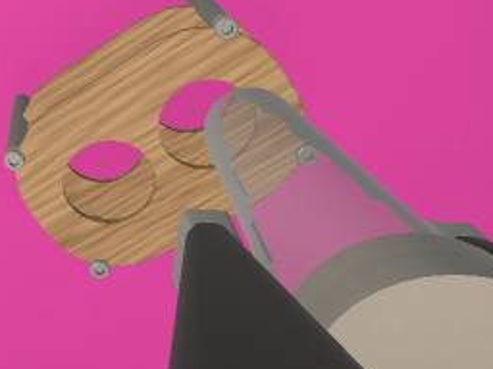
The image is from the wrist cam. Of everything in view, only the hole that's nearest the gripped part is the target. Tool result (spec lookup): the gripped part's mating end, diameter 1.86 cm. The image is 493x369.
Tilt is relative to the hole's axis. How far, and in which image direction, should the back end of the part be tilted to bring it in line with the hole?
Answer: 6° to the right
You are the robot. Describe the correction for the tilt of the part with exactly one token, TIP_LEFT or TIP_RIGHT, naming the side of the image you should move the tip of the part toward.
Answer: TIP_LEFT
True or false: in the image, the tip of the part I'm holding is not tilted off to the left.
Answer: True
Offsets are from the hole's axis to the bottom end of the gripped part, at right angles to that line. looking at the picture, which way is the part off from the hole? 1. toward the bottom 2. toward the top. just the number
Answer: 2
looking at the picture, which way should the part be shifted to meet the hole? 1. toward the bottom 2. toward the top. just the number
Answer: 1
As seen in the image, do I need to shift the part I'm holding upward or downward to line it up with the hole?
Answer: downward
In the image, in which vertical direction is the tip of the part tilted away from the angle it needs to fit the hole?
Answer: Down
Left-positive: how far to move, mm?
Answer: 4.9 mm
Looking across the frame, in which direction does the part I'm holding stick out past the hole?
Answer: To the right.
